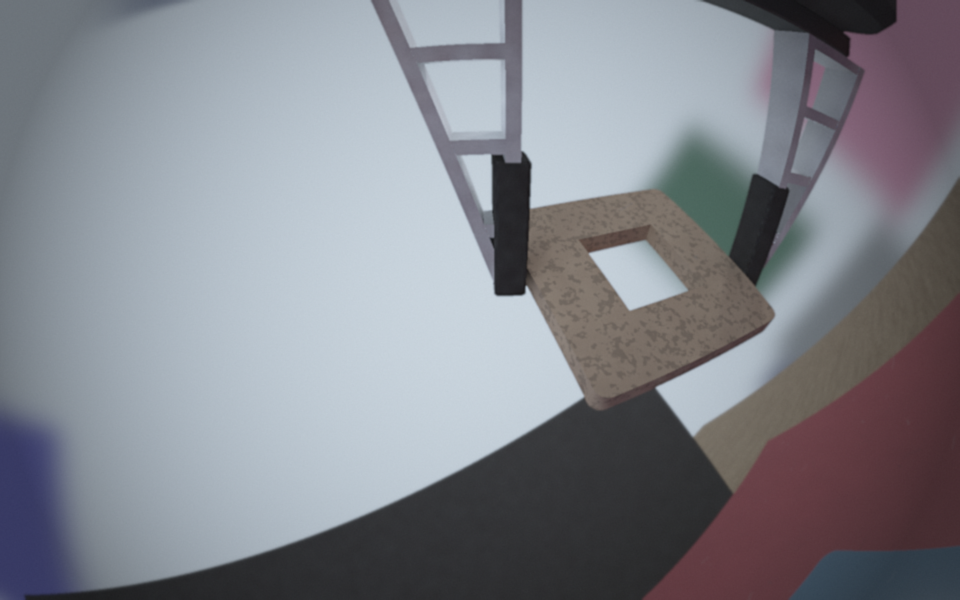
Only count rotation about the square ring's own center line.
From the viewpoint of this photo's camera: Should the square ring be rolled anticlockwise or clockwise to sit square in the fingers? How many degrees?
15.5° clockwise

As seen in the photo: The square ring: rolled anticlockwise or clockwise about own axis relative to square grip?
anticlockwise

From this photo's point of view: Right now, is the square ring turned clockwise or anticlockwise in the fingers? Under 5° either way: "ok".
anticlockwise

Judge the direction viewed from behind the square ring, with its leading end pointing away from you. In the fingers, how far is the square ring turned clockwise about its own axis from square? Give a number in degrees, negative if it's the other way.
-15.5
